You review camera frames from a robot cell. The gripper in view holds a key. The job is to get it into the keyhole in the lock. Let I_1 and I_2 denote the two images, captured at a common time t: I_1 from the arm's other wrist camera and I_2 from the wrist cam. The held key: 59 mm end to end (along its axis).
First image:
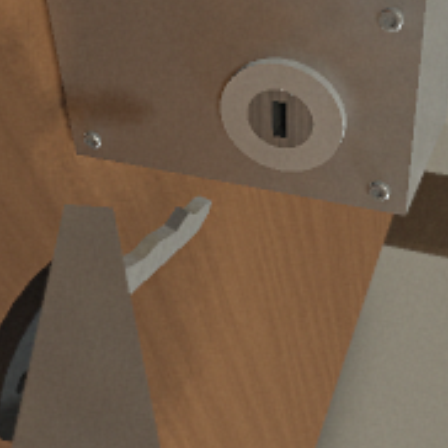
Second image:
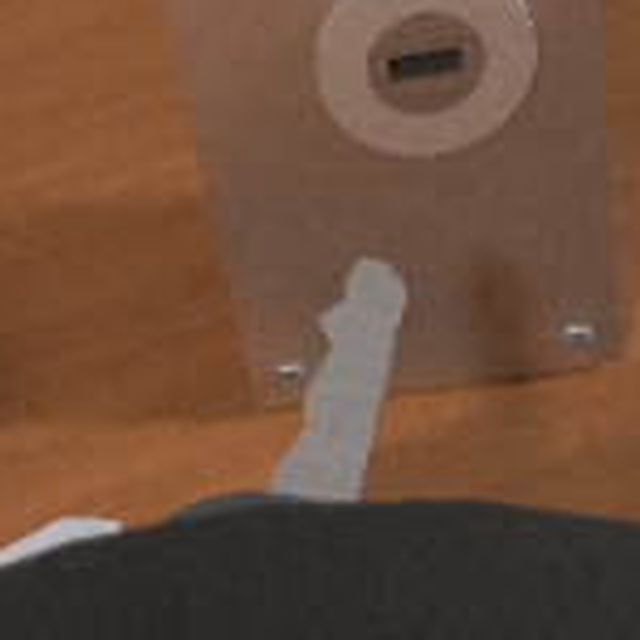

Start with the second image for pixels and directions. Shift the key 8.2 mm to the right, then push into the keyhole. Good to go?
No. Swing the key's back end 13° to the right and 4° nearer to the camera, pivoting on its tip. Roll it 14° anticlockwise, as seen from its back end. Then make that move, and guide it straight in.
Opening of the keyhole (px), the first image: (279, 119)
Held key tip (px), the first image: (204, 204)
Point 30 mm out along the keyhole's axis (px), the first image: (223, 211)
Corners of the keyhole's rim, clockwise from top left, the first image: (272, 100), (287, 102), (287, 138), (272, 135)
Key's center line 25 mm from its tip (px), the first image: (129, 271)
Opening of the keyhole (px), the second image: (425, 64)
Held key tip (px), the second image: (371, 268)
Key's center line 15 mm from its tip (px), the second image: (344, 373)
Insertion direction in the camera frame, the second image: [0.08, -0.64, 0.76]
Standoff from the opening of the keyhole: 38.3 mm
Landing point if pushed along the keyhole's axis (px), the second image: (355, 74)
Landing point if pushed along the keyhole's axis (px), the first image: (280, 84)
